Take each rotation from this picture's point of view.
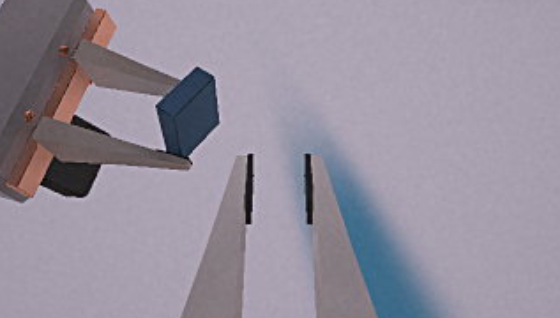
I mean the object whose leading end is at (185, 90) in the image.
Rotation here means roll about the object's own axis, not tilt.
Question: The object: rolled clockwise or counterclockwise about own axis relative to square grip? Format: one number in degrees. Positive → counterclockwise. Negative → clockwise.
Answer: -18
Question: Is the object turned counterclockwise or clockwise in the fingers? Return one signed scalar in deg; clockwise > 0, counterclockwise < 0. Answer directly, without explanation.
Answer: 18
